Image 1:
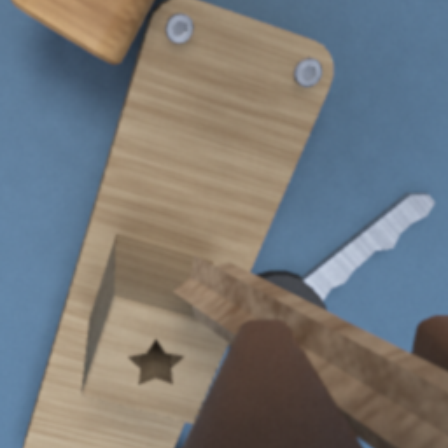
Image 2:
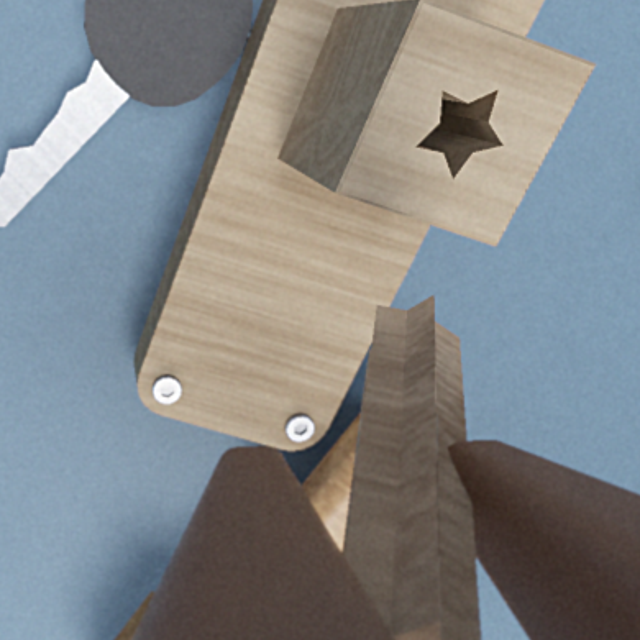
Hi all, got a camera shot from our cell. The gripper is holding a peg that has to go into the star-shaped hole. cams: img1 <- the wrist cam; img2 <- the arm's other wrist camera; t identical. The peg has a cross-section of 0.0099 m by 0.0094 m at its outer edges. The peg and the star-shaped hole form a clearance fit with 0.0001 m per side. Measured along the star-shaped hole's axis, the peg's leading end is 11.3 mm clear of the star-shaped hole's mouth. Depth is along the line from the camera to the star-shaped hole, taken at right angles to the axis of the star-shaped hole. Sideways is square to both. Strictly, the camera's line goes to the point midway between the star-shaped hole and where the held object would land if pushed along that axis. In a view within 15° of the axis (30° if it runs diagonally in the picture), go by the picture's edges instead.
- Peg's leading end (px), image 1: [204, 285]
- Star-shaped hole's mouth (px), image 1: [155, 364]
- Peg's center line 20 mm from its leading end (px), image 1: [280, 332]
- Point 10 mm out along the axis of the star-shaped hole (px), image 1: [158, 396]
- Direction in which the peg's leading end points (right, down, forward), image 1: [-0.35, -0.32, 0.88]
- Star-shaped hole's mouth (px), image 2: [462, 131]
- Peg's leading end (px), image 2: [410, 332]
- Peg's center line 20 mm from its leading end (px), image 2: [407, 420]
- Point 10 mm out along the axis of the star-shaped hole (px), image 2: [504, 141]
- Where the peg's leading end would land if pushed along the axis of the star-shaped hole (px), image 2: [377, 303]
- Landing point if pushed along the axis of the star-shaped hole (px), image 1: [196, 257]
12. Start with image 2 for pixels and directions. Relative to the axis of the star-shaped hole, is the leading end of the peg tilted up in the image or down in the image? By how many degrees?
15° up
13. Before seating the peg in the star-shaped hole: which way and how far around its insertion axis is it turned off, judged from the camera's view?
counterclockwise 19°
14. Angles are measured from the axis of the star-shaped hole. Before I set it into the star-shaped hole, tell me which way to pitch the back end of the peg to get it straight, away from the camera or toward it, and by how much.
Away from the camera by 16°
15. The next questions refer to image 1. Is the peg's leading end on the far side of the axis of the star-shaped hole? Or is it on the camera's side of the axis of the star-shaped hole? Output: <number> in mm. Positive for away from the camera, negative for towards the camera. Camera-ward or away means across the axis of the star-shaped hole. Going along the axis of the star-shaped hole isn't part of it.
-19
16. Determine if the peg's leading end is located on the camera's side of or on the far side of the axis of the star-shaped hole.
Camera's side
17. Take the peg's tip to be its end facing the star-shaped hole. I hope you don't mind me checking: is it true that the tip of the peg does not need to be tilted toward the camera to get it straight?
No
